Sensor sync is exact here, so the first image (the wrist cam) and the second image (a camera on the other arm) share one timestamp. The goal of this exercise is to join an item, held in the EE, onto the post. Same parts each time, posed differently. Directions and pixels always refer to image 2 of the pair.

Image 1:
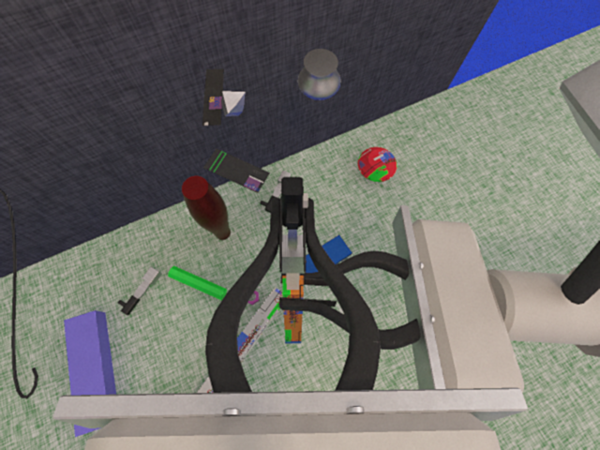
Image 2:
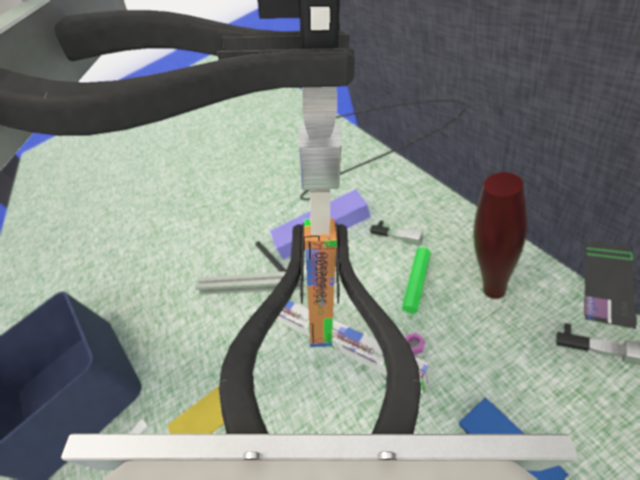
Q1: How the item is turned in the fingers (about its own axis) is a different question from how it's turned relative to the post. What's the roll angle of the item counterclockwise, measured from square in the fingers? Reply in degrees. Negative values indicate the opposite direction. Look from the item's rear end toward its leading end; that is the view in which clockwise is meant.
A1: 0

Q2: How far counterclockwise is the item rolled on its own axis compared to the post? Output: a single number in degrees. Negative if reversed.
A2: 0

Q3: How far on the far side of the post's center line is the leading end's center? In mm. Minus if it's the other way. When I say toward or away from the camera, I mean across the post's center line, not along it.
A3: 0.0

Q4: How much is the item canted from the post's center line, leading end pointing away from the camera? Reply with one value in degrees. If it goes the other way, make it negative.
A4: 0
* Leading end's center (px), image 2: (319, 178)
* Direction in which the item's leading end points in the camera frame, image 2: [0.00, 0.68, 0.74]

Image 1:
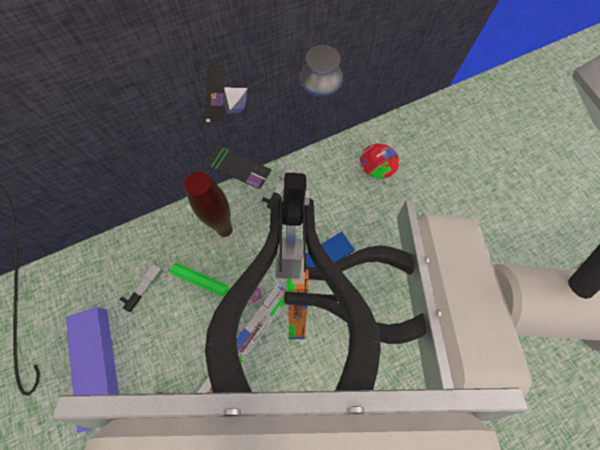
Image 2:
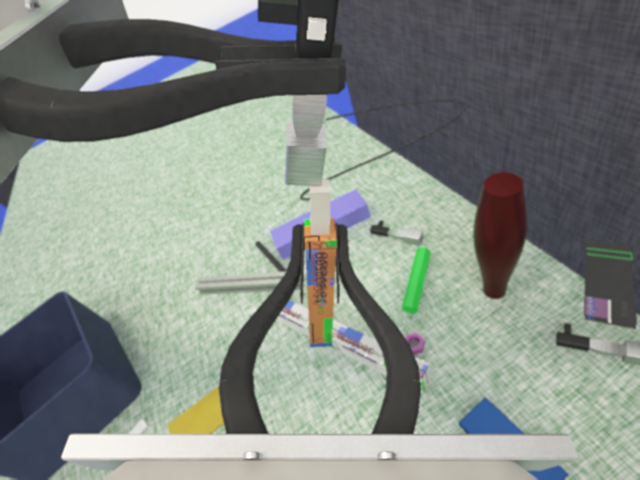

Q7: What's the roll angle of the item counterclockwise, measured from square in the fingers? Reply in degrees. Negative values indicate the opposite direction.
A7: -1

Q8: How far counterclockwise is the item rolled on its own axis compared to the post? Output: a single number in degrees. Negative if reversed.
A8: -1

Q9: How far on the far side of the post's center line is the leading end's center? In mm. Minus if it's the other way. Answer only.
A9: 5.5

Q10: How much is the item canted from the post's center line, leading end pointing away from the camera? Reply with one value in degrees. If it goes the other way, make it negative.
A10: 4
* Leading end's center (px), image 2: (303, 174)
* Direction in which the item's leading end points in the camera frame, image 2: [-0.10, 0.63, 0.77]

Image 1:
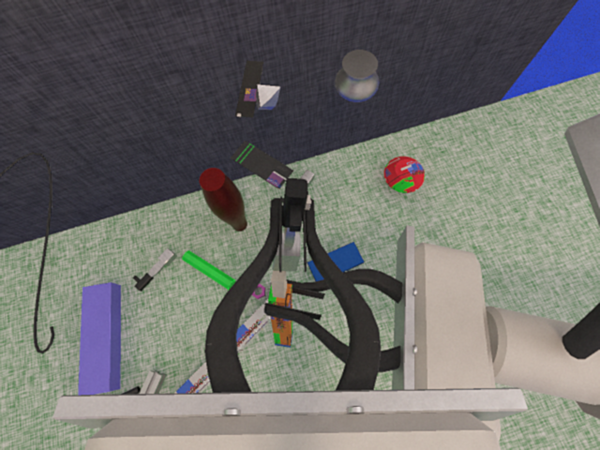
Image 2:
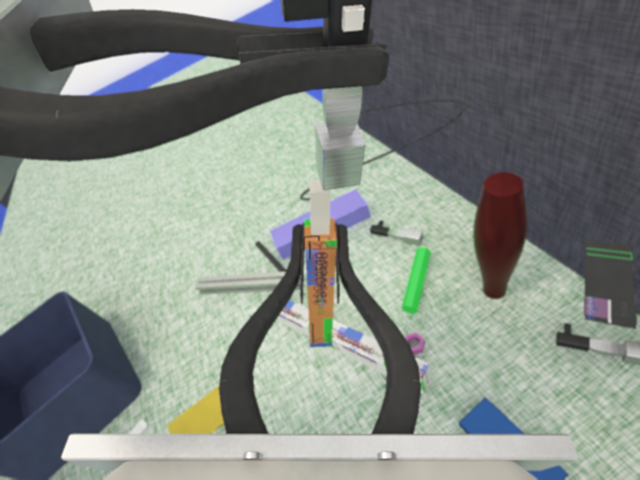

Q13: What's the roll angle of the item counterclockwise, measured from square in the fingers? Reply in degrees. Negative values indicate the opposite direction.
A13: 0

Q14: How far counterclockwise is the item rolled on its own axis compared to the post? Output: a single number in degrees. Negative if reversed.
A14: 9

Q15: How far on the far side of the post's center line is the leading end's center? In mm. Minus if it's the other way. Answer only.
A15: -2.1

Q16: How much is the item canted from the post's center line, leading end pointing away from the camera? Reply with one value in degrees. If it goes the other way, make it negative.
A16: 6
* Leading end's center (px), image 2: (337, 175)
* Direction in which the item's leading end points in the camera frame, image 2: [0.00, 0.59, 0.80]

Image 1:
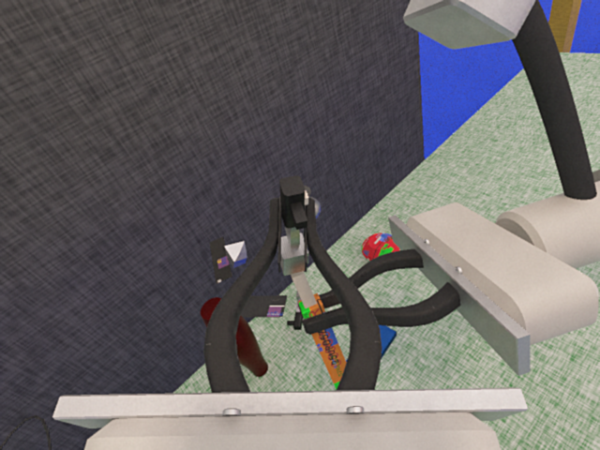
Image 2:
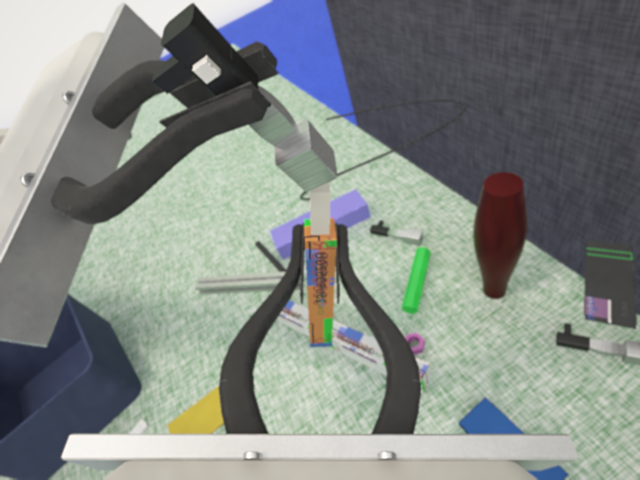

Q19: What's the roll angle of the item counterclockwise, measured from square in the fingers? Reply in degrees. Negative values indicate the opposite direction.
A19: 15

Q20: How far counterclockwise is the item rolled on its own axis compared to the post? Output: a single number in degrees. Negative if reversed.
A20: -1

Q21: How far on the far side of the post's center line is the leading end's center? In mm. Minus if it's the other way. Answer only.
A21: 0.0

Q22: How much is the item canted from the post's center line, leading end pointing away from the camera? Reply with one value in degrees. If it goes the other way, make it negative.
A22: 16
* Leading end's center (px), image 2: (319, 171)
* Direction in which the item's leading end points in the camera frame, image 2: [0.51, 0.39, 0.77]

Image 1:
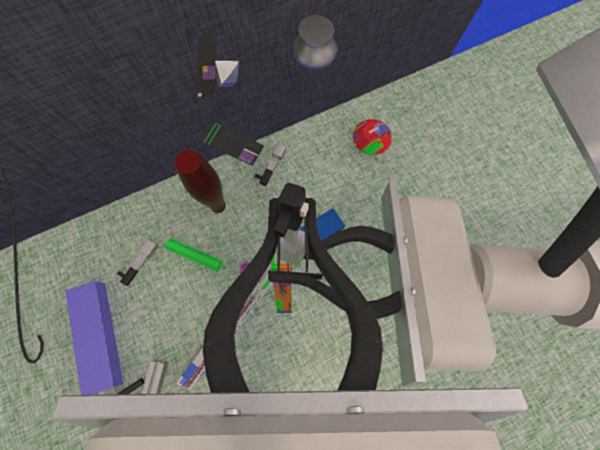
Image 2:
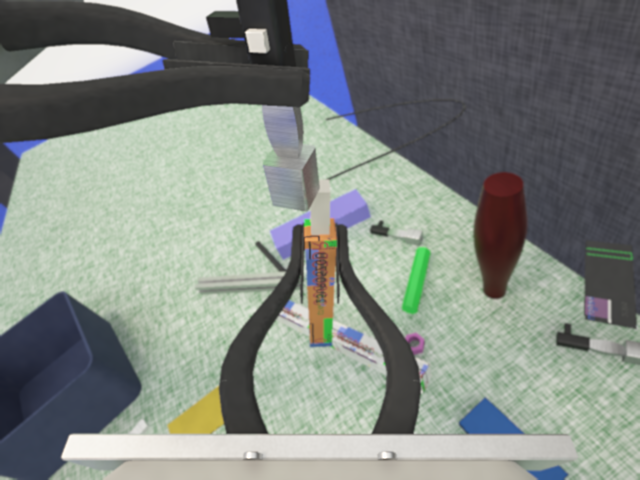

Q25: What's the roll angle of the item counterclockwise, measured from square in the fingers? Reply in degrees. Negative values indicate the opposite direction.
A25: -22

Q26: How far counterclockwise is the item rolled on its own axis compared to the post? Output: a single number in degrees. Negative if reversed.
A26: -22

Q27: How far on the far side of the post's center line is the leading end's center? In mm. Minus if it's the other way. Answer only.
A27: -7.0

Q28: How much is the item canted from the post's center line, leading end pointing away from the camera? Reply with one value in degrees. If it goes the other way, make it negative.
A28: 0
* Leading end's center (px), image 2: (296, 196)
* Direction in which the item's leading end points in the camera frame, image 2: [0.09, 0.67, 0.74]
